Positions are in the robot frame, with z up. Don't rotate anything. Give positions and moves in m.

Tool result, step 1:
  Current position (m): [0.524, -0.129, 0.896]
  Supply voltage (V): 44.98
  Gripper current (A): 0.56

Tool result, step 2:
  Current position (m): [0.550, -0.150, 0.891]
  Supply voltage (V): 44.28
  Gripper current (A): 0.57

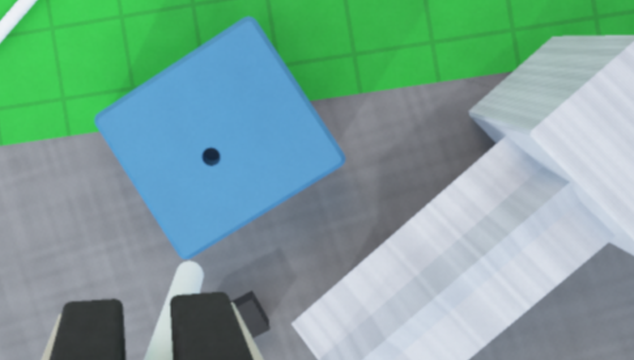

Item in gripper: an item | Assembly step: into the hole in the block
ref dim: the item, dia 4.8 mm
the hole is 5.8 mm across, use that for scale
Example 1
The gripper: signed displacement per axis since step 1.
[0.026, -0.021, -0.005]

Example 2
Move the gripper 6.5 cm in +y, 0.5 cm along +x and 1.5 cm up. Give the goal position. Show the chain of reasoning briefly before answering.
Now at [0.550, -0.150, 0.891]
Move by [0.005, 0.065, 0.015]
x: 0.550 + 0.005 = 0.555
y: -0.150 + 0.065 = -0.085
z: 0.891 + 0.015 = 0.906
Answer: [0.555, -0.085, 0.906]
